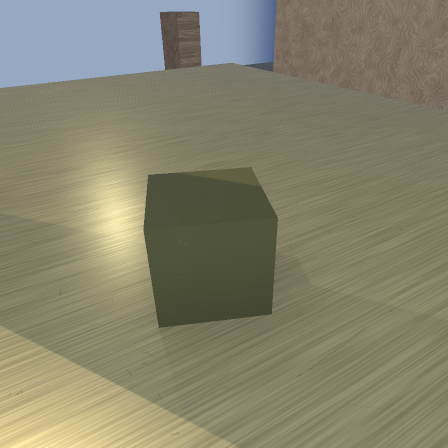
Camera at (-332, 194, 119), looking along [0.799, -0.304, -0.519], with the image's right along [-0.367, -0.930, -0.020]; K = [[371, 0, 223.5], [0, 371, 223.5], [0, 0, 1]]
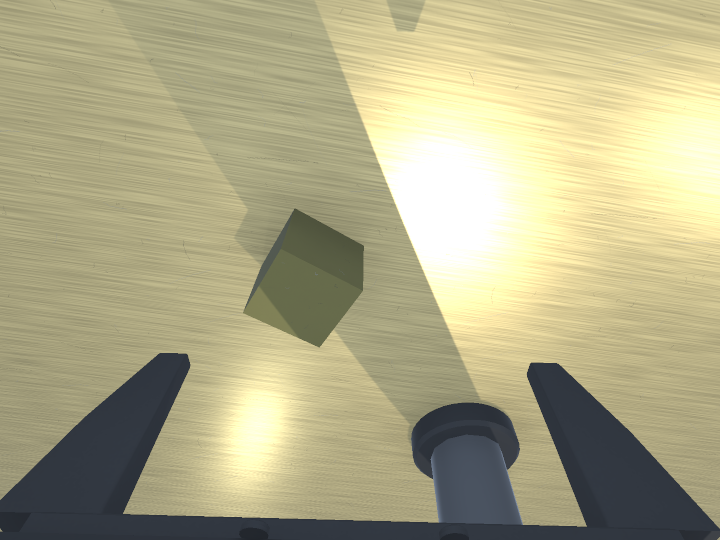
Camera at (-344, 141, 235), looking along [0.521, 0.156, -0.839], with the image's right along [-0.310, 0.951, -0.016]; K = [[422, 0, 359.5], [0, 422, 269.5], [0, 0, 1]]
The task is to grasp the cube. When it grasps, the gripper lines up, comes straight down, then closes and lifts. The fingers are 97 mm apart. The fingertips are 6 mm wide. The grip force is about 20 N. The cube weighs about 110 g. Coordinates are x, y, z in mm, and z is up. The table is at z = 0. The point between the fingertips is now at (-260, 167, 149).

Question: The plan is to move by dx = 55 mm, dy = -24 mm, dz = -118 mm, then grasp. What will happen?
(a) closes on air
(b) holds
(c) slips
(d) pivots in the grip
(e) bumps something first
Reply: b

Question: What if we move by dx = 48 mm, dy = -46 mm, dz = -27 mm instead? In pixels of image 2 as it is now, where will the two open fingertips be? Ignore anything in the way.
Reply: (78, 366) and (332, 372)

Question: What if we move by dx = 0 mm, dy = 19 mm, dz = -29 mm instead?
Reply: (274, 312) and (550, 319)

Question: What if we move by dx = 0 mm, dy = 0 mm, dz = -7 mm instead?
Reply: (197, 342) and (520, 351)

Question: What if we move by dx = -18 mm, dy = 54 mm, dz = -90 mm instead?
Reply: (380, 219) and (591, 225)

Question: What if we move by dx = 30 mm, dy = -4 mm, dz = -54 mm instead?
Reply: (218, 315) and (444, 320)

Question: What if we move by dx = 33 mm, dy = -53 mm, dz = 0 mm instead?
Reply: (2, 392) and (318, 401)

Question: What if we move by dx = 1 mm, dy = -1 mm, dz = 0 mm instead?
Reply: (186, 360) and (525, 369)

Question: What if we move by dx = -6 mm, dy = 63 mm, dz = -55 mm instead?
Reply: (393, 289) and (629, 295)
